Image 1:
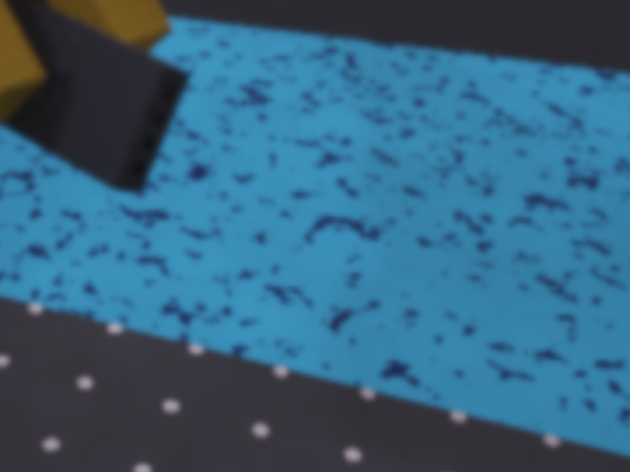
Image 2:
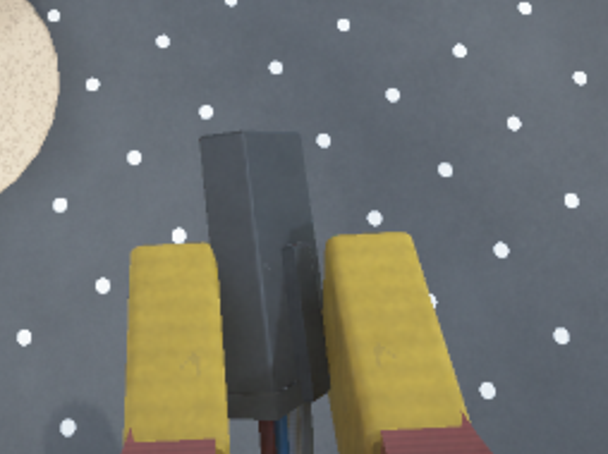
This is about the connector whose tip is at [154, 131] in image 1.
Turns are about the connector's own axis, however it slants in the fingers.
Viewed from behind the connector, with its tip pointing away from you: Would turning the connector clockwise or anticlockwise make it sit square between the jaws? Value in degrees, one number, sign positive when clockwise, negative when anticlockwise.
+29
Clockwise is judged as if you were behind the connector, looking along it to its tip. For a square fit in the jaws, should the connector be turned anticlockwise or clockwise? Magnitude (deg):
29 degrees clockwise
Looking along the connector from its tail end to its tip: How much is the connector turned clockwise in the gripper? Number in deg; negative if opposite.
-29
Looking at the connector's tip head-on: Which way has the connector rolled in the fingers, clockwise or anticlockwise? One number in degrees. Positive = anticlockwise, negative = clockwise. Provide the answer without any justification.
-29
